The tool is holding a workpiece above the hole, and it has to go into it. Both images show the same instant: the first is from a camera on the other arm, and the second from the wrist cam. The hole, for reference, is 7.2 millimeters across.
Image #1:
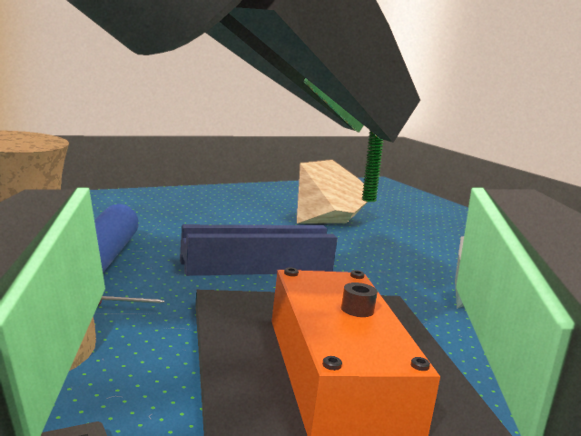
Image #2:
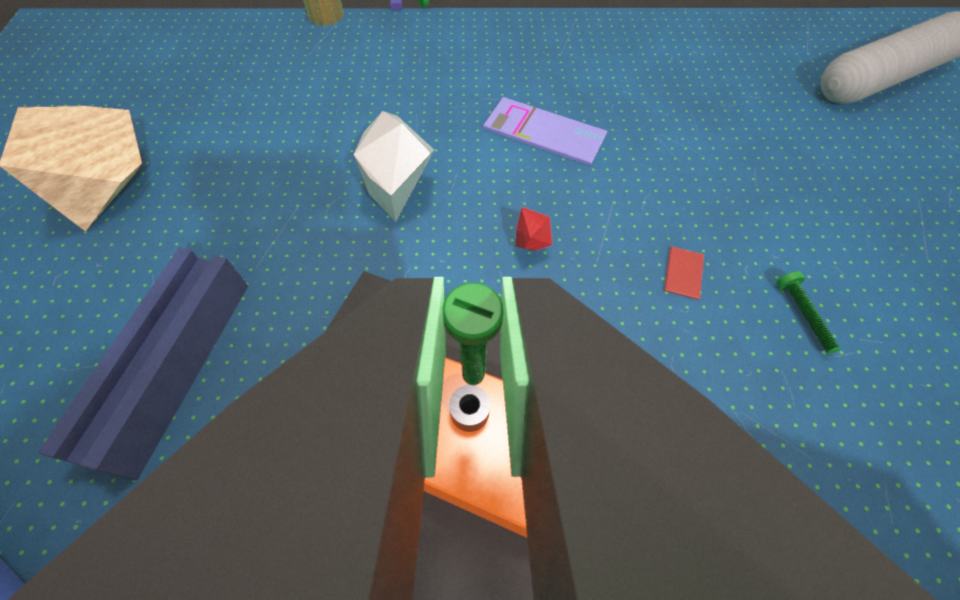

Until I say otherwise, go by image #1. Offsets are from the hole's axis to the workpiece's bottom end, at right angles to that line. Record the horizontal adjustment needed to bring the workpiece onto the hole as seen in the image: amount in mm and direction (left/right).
2.1 mm right
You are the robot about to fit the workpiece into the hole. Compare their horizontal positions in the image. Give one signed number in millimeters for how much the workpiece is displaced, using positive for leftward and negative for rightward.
+2.1 mm
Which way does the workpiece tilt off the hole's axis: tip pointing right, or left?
Right
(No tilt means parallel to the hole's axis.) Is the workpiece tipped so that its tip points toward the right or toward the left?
Its tip points toward the right.
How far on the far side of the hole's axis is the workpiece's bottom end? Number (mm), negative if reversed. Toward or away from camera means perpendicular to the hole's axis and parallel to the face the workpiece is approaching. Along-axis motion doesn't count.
-3.7
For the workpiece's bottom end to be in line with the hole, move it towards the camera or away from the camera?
Away
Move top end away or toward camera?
away
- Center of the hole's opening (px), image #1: x=360, y=289
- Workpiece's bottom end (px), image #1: x=369, y=200
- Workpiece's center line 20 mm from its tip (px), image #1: x=374, y=149
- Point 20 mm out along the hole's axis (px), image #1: x=367, y=243
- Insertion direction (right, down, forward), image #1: [-0.11, 0.95, 0.29]
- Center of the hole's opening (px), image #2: x=469, y=404
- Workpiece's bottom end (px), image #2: x=473, y=374
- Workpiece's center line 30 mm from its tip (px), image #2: x=473, y=329
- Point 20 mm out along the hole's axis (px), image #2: x=469, y=384
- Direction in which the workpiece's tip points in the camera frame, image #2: [-0.01, 0.45, 0.89]
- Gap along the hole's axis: 38.5 mm
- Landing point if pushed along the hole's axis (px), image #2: x=473, y=416
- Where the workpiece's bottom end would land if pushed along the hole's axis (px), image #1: x=355, y=291
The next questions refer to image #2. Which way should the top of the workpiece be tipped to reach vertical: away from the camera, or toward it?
away
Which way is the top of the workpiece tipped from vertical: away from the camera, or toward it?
toward
